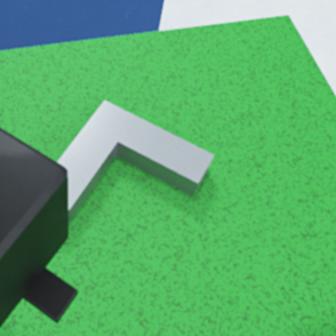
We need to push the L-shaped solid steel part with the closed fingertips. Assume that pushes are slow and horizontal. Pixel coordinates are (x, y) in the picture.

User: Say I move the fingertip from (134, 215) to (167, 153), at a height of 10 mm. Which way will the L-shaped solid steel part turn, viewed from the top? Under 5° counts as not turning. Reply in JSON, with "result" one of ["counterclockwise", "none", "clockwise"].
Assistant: {"result": "counterclockwise"}
